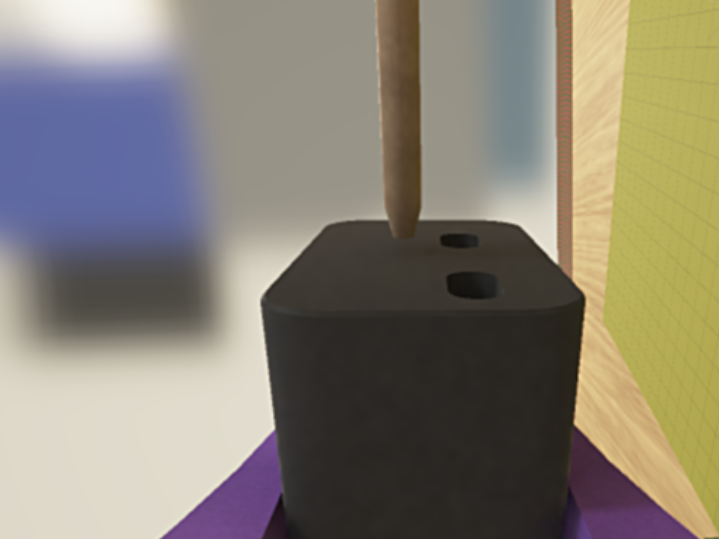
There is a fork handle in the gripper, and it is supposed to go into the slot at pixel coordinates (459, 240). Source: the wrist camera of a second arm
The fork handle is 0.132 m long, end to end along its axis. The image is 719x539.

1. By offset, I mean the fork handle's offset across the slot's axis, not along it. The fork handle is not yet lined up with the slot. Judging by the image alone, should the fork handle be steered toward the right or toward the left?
Toward the right

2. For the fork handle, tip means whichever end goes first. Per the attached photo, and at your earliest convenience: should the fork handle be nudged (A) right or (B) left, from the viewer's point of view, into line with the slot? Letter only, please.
A

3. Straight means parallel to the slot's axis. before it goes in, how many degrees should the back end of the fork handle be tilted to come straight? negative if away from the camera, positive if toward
-6°

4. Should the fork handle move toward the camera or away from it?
away
